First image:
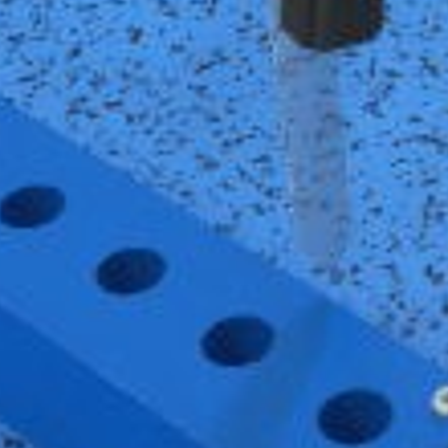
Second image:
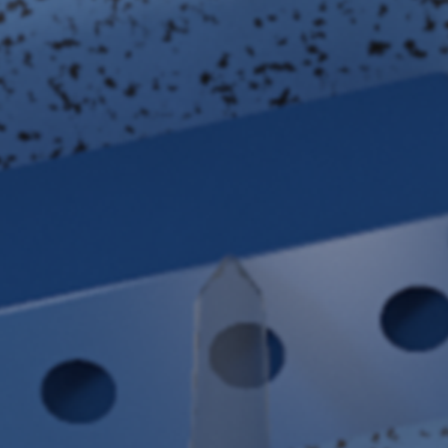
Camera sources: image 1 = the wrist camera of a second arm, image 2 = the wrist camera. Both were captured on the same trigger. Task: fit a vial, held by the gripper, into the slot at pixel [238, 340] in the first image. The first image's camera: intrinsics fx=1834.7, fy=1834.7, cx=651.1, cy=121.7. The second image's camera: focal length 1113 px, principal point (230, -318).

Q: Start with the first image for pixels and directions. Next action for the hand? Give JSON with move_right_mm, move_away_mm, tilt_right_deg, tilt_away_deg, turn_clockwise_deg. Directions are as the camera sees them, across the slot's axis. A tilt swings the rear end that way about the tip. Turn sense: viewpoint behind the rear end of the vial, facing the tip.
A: {"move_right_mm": -16.2, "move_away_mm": -9.9, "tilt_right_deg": -1, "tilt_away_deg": 0, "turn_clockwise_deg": 0}
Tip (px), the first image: (328, 270)
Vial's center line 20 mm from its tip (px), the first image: (318, 178)
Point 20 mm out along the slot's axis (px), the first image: (222, 249)
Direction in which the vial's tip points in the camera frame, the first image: [-0.03, 0.79, 0.61]
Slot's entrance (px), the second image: (247, 355)
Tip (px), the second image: (230, 262)
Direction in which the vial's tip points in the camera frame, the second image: [0.00, -0.18, 0.98]
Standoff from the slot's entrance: 3.2 mm
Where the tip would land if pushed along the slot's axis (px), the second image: (230, 247)
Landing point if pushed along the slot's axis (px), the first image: (330, 284)
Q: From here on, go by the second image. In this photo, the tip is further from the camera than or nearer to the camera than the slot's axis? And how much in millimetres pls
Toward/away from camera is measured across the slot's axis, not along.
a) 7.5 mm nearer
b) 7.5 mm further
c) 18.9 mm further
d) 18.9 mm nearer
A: d
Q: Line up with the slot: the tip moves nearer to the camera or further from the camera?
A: Further
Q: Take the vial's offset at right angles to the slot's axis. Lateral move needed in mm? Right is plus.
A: 2.4 mm
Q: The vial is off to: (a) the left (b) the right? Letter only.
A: a
